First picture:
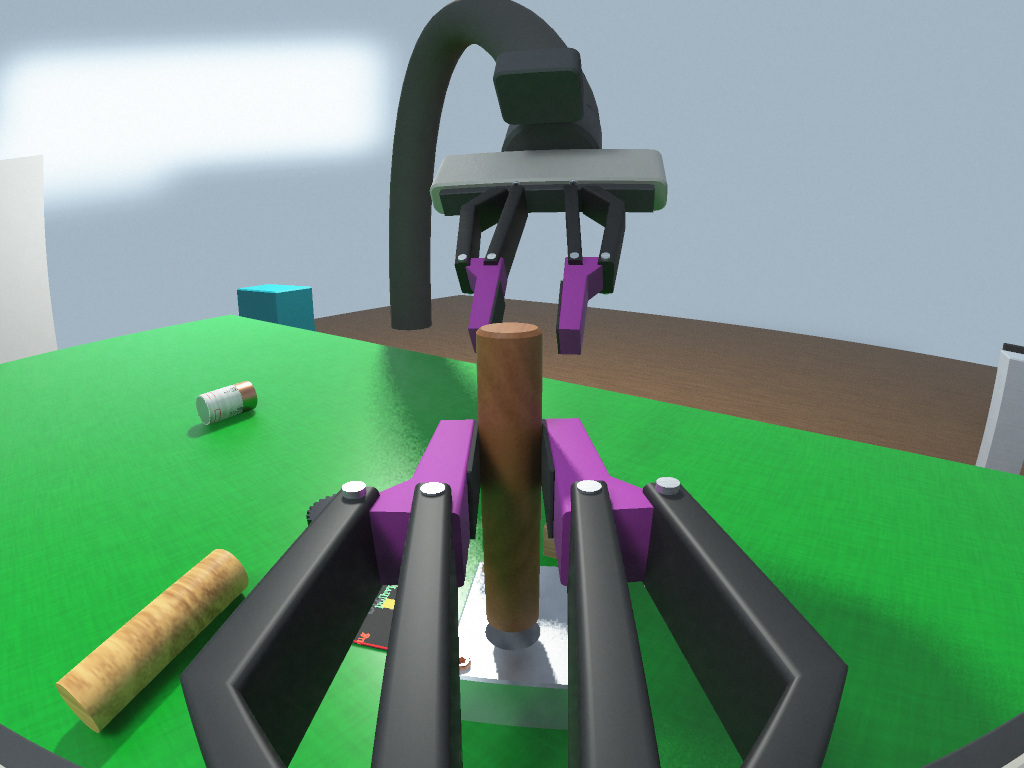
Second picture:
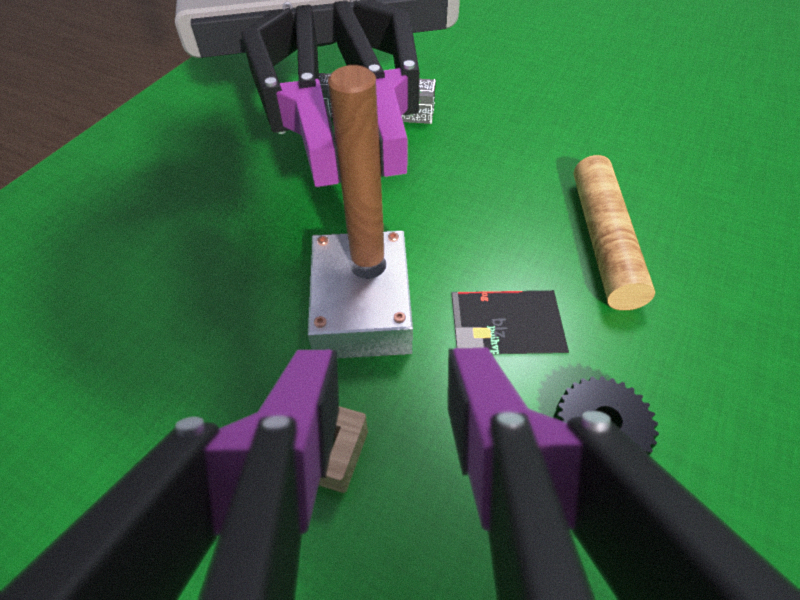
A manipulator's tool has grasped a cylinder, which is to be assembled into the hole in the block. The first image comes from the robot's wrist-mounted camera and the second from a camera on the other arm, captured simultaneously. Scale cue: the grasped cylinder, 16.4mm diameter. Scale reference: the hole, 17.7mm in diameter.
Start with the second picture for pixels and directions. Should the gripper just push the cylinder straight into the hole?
Yes. It's lined up and straight, so guide it straight in.
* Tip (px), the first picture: (512, 617)
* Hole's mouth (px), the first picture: (512, 631)
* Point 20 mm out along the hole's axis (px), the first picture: (512, 583)
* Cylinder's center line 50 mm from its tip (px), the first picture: (510, 477)
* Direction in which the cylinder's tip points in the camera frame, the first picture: [0.01, 0.96, 0.27]
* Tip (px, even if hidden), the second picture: (367, 255)
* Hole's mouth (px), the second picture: (368, 264)
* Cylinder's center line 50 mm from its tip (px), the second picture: (360, 171)
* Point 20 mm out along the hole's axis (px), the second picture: (365, 235)
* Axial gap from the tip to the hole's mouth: 6.3 mm
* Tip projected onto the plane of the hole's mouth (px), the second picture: (368, 264)
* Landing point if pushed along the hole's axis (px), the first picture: (512, 631)
